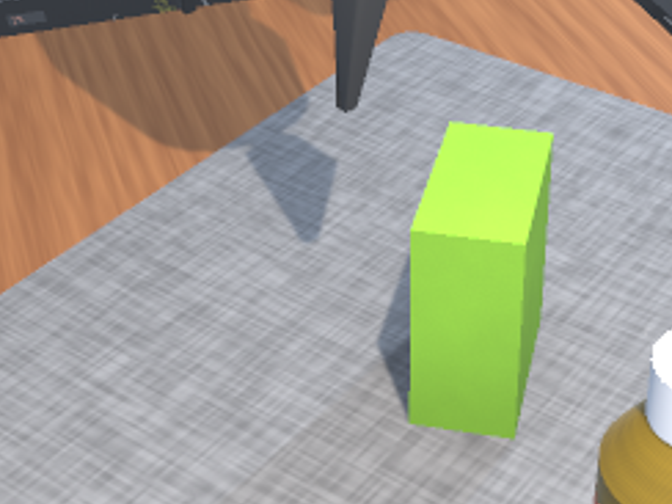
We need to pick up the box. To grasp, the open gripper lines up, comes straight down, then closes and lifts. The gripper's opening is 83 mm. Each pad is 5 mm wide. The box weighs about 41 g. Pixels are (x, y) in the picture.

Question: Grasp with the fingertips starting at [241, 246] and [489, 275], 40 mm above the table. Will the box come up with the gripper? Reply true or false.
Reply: false
